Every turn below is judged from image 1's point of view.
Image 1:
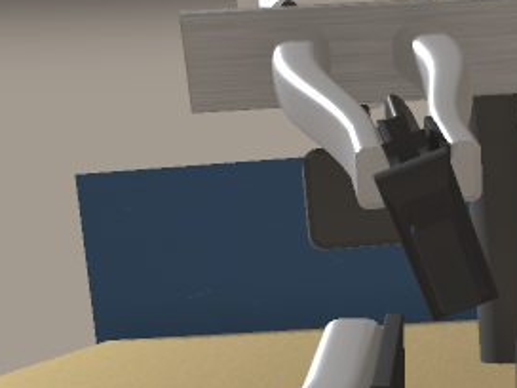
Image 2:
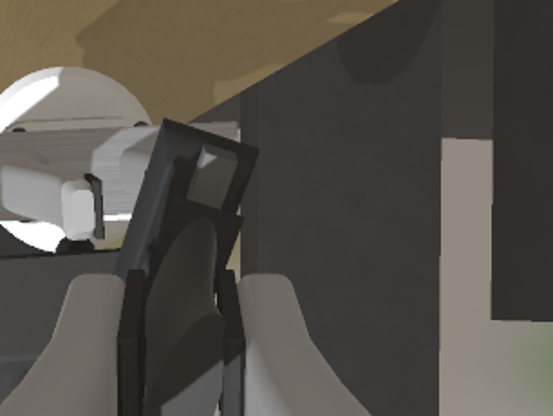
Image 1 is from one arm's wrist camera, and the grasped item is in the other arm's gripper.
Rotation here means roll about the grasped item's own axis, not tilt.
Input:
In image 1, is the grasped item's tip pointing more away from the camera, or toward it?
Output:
toward
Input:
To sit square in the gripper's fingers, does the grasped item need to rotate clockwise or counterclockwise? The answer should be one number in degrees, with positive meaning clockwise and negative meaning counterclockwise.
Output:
18.4
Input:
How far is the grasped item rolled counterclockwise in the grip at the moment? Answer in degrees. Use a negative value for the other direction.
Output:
18.4
